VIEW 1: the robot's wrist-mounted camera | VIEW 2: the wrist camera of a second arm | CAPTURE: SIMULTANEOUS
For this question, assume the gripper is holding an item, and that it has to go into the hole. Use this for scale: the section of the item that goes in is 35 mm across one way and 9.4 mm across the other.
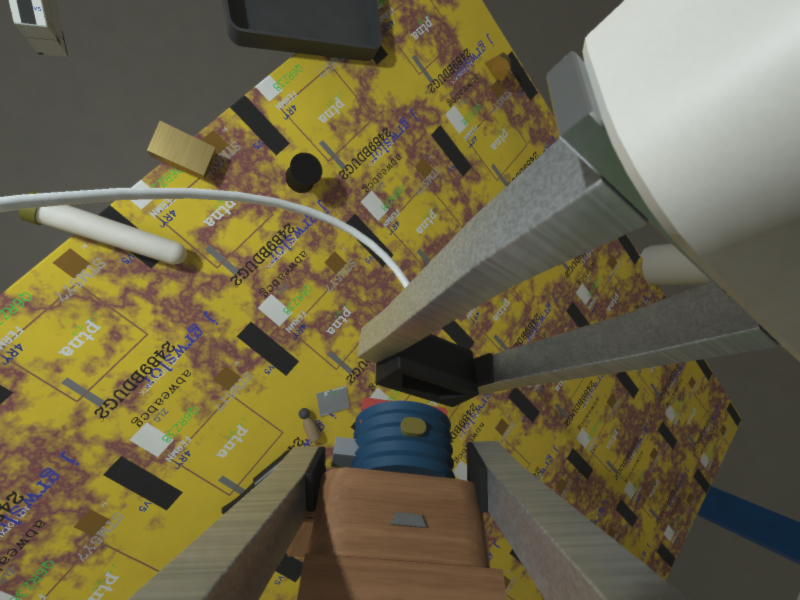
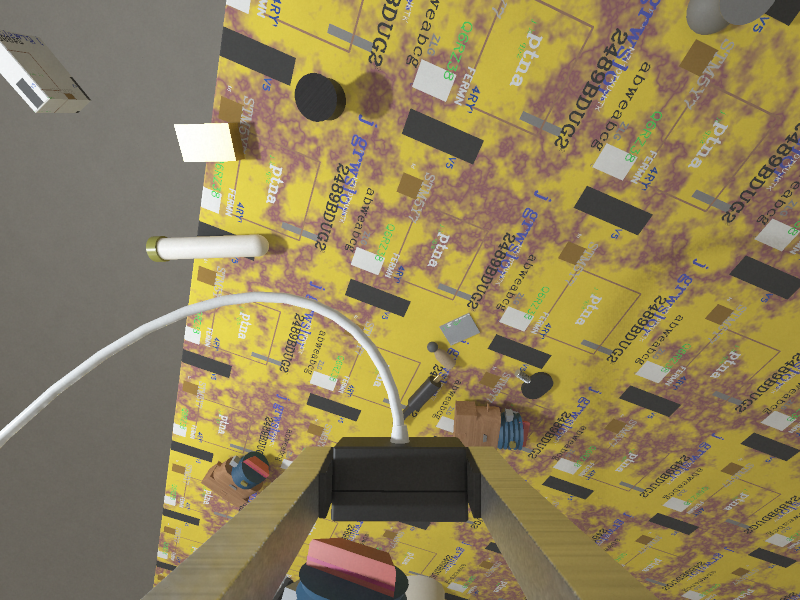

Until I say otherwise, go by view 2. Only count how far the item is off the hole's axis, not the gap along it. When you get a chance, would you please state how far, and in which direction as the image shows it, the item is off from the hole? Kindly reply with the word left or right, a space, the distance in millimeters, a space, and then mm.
left 15 mm
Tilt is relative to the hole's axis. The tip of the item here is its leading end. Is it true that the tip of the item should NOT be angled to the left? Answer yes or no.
no
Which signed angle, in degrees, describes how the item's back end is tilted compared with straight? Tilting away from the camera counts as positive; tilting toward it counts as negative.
-5.3°
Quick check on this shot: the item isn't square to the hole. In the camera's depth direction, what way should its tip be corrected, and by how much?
Toward the camera, 5.3°
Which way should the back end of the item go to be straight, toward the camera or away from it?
Away from the camera, by 5.3°.
